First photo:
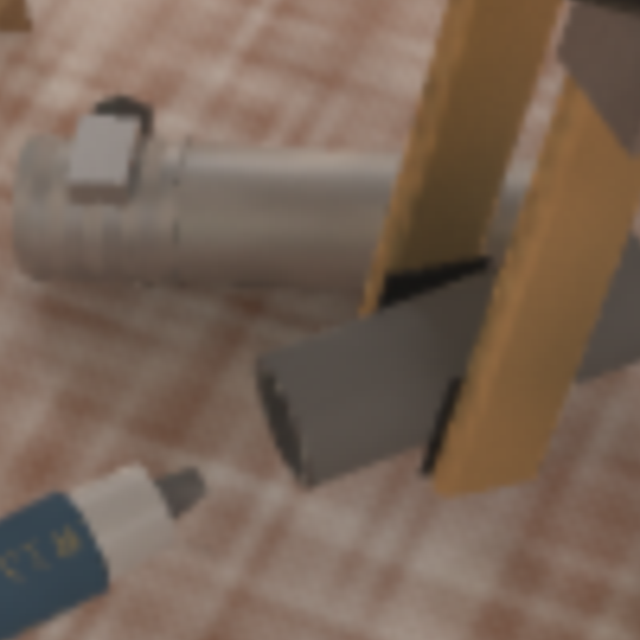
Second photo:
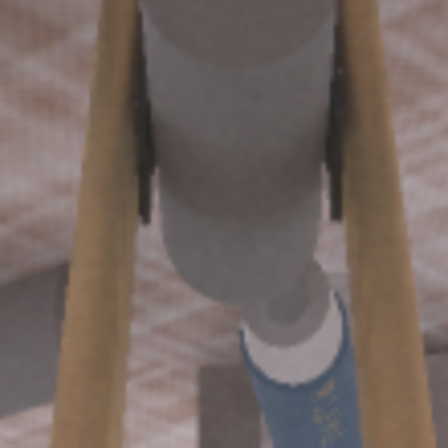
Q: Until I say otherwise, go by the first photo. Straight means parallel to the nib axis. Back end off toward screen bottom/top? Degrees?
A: Toward screen bottom, 6°
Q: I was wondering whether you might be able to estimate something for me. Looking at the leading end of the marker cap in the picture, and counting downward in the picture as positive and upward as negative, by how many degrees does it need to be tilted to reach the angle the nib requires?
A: +6°
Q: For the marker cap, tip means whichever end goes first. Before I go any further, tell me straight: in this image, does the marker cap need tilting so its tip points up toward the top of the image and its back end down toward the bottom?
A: No
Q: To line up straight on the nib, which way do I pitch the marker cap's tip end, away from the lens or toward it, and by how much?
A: Toward the lens, 4°
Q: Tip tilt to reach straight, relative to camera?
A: 4° toward the camera.
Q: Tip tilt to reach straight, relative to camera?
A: 4° toward the camera.
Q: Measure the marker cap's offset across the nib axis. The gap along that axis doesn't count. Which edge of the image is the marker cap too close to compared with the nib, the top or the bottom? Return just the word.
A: top
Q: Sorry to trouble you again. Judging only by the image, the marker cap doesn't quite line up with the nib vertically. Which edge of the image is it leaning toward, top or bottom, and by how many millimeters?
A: Top, 1.6 mm
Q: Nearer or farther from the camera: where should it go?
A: nearer
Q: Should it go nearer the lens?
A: Yes
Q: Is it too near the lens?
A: No
